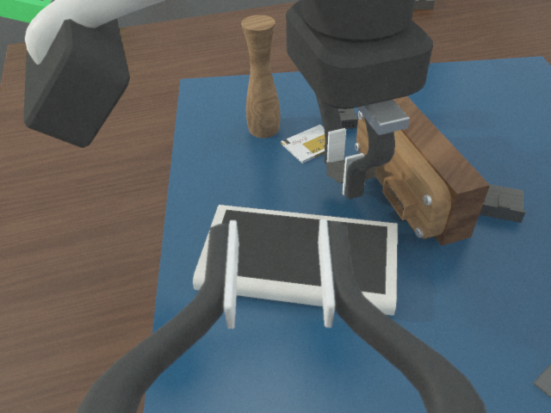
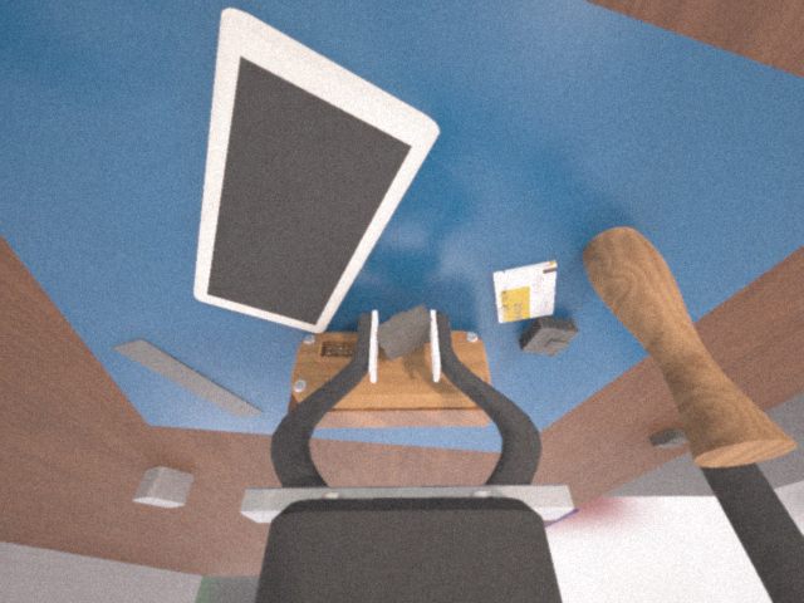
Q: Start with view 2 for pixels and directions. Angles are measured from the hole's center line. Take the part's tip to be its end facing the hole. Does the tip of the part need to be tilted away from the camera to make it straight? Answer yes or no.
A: no

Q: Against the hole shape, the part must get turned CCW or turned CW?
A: CW

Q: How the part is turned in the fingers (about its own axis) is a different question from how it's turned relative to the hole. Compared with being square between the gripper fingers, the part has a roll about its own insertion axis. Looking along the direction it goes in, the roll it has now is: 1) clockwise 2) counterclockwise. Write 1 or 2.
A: 2

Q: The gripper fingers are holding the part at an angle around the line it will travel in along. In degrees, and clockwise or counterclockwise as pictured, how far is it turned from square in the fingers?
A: 25 degrees, counterclockwise

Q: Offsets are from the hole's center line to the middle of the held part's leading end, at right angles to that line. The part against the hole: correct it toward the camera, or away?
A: away

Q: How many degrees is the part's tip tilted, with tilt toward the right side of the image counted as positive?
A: 9°

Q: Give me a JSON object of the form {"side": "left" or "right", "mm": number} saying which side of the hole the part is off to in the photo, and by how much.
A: {"side": "right", "mm": 27}
